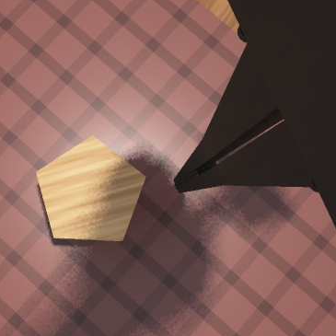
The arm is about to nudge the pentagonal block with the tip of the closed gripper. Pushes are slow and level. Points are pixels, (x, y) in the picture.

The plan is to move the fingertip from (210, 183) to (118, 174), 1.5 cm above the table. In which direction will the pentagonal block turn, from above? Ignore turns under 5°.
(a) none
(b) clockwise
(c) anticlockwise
c

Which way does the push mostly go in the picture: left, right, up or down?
left
